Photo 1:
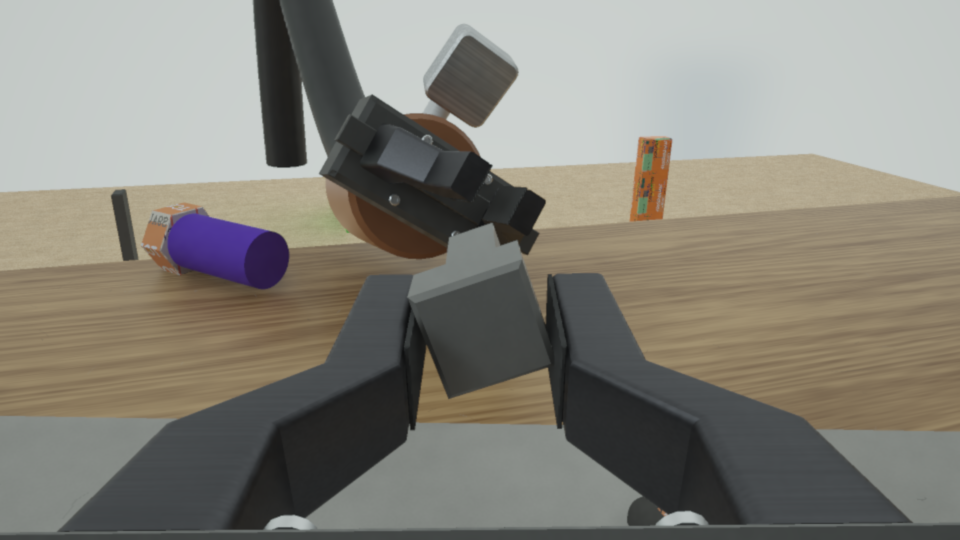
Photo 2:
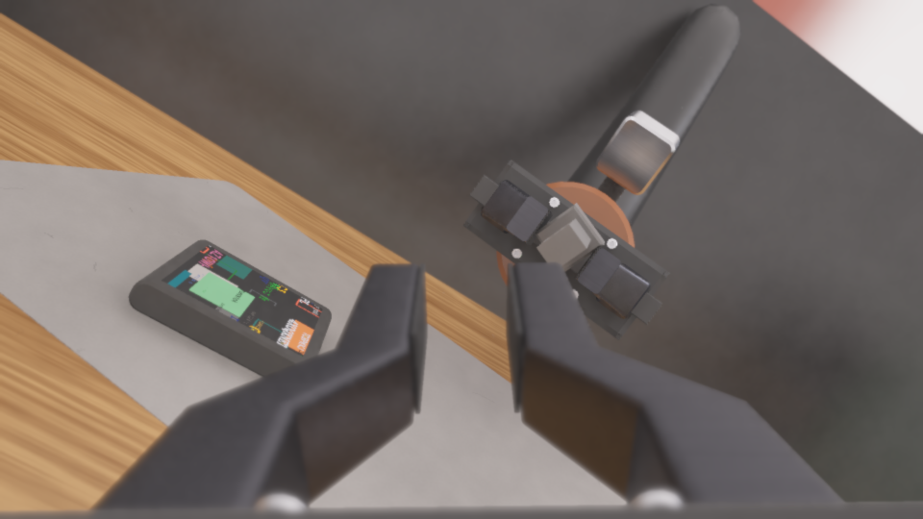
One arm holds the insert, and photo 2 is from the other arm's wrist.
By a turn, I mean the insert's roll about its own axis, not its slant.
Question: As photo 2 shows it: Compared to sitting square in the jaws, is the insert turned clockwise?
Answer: yes
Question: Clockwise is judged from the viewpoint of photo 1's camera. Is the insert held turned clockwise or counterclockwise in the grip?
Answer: counterclockwise
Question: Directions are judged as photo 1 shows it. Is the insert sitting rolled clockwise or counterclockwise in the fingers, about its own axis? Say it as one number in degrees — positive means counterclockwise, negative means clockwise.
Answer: +18
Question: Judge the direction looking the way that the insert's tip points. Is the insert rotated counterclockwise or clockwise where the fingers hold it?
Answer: counterclockwise
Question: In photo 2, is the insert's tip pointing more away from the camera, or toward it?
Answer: toward
